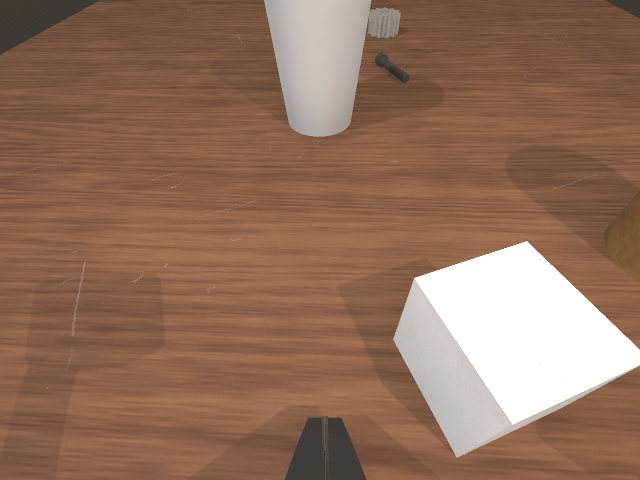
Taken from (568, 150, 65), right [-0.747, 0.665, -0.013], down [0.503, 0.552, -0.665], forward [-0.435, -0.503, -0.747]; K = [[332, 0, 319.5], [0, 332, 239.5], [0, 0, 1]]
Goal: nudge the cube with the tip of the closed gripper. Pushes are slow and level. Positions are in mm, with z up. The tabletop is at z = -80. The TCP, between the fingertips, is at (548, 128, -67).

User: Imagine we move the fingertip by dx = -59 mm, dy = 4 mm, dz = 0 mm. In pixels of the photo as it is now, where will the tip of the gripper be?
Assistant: (433, 330)

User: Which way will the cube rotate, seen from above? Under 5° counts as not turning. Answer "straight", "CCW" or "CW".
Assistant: CW
